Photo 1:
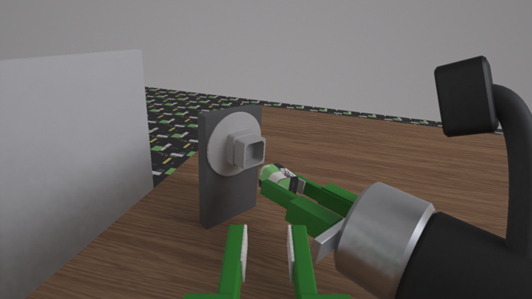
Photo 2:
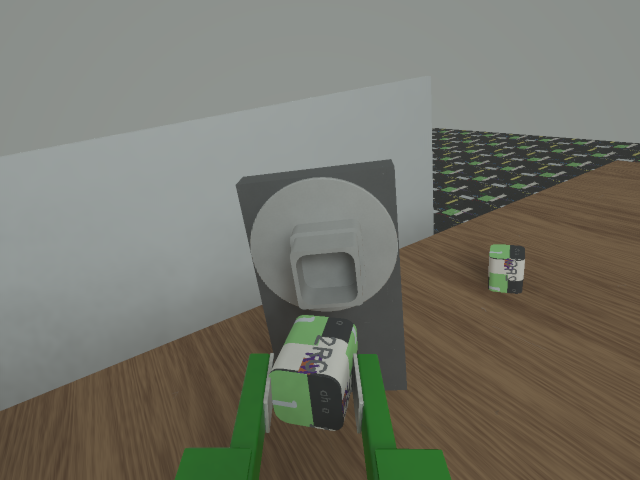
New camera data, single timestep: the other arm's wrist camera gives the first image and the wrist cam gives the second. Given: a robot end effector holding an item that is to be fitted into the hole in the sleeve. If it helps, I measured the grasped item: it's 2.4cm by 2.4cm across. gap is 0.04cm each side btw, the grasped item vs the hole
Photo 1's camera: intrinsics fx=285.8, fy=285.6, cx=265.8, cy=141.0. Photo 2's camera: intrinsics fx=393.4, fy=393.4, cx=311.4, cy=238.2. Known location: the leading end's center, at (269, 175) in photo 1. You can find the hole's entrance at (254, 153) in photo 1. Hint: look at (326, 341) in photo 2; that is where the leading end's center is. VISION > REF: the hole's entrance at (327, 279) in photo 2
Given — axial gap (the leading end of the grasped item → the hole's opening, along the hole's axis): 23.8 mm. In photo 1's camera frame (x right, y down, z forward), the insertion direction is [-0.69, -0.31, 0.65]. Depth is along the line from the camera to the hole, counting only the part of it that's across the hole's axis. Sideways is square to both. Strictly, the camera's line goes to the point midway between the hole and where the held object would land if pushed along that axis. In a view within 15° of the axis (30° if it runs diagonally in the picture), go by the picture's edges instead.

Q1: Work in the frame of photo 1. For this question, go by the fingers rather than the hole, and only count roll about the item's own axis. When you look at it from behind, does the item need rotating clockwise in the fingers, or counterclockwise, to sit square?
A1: clockwise
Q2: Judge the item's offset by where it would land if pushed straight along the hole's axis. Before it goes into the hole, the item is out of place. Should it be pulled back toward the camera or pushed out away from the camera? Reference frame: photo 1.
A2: Pulled back
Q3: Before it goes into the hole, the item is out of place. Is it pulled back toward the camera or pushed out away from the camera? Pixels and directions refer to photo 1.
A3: Pushed out
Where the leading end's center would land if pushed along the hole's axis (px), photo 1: (253, 166)
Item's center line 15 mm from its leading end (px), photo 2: (316, 369)
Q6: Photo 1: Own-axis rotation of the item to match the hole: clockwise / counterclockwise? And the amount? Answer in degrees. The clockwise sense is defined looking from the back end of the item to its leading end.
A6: 3° counterclockwise
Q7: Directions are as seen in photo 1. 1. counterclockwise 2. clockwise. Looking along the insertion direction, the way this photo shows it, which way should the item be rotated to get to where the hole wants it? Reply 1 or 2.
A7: 1
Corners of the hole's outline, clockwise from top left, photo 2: (294, 256), (353, 250), (358, 301), (302, 305)
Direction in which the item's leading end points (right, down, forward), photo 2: [0.27, -0.44, 0.86]
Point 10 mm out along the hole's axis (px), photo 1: (261, 157)
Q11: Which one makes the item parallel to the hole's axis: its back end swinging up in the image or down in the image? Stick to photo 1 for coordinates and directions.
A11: Up
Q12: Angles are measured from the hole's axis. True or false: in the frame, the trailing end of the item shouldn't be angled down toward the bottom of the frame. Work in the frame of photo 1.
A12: True
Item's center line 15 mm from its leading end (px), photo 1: (278, 182)
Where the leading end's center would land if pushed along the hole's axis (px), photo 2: (329, 306)
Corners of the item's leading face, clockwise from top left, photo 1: (260, 165), (281, 162), (277, 183), (257, 187)
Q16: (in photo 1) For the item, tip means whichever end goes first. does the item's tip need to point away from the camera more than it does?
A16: no
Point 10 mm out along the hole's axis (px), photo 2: (326, 291)
